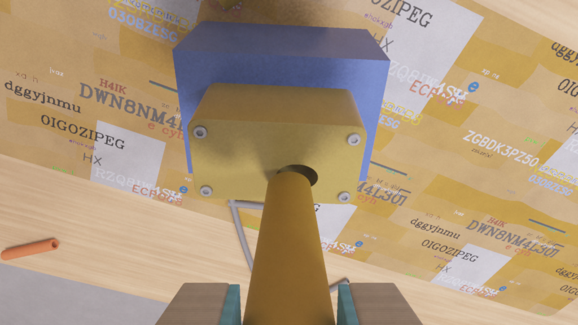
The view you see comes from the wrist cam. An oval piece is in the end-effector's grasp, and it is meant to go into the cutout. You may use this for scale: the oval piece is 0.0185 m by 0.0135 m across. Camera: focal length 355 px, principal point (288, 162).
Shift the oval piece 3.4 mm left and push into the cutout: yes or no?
No. That move goes the wrong way. Swing the oval piece's back end 18 degrees away from the camera, pivoting on its tip. Roll it 3 degrees clockwise, as seen from its back end. Shift the oval piece 3.4 mm right. Then slide it straight in.
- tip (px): (289, 186)
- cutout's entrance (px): (296, 177)
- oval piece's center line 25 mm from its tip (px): (289, 209)
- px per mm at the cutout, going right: 2.2
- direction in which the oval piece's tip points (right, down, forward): [0.00, -0.26, 0.97]
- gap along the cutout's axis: 7.2 mm
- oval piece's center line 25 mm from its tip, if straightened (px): (288, 227)
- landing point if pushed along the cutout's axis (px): (289, 176)
